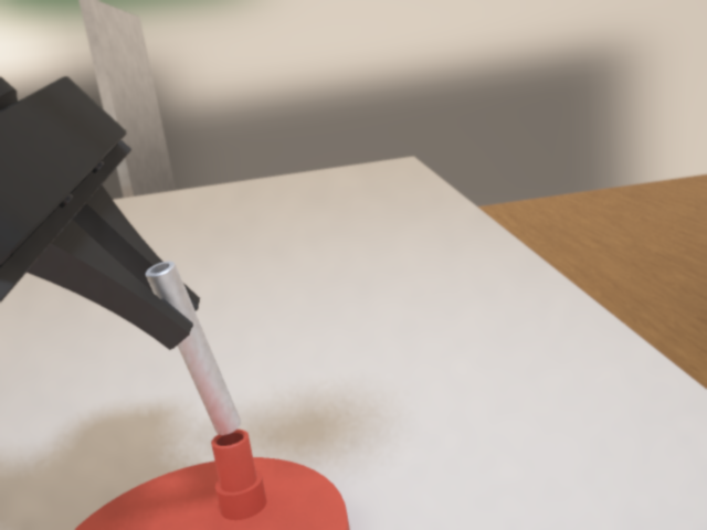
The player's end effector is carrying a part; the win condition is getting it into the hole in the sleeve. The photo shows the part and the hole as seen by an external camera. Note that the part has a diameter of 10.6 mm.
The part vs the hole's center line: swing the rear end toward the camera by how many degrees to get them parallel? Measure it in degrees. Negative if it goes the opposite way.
-9
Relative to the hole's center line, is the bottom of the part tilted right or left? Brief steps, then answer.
Bottom at [228, 425]
50 mm back along its center line: [182, 319]
If it were straight, that would be at [203, 304]
The difference has a component of 23.5 px left
At about 2.81 px/mm, that's 23.5 / 2.81 = 8.4 mm
Its rear end leans asin(8.4 / 50) = 10° that way, so its bottom points right
Answer: Right
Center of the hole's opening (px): [229, 437]
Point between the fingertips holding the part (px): [187, 324]
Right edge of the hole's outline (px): [243, 434]
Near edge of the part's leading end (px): [230, 433]
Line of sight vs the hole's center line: 64 degrees
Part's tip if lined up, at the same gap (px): [227, 424]
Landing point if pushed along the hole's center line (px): [230, 438]
